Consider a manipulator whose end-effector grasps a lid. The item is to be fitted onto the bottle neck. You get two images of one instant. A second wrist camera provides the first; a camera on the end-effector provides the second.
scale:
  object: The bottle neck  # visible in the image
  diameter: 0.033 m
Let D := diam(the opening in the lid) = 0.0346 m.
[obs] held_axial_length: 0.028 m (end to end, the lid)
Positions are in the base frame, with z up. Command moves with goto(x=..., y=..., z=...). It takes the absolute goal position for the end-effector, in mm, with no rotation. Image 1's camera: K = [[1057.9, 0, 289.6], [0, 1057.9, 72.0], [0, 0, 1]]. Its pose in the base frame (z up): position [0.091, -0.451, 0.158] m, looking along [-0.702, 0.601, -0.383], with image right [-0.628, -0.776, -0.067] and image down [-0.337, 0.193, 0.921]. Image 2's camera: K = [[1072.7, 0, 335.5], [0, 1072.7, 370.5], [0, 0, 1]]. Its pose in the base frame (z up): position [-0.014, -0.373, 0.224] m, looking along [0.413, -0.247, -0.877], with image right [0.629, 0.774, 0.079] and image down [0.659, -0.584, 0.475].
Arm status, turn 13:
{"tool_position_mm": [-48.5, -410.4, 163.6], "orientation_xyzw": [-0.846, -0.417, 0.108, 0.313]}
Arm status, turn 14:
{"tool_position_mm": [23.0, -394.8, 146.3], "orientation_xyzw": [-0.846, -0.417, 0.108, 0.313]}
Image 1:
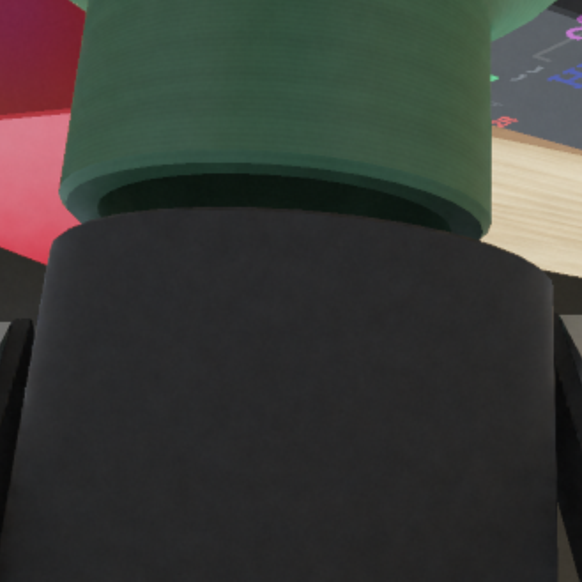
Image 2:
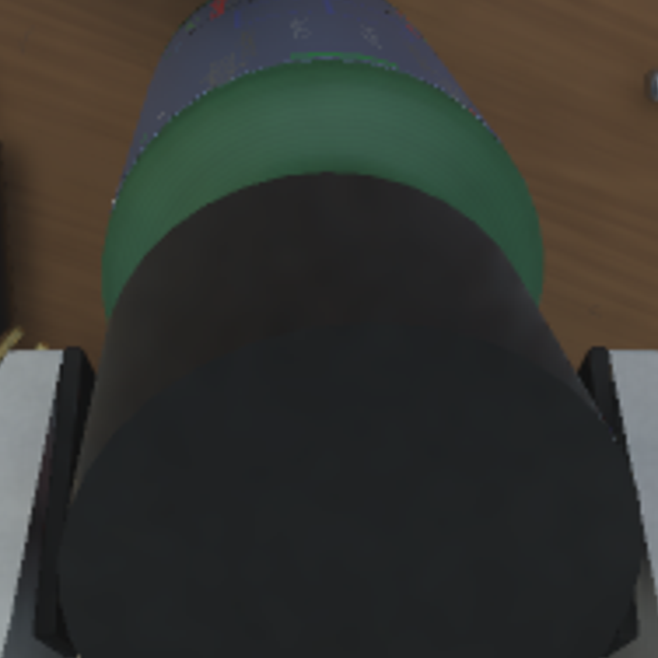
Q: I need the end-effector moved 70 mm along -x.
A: goto(x=-47.0, y=-394.8, z=146.3)
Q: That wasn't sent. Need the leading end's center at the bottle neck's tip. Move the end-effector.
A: goto(x=27.4, y=-395.5, z=143.4)
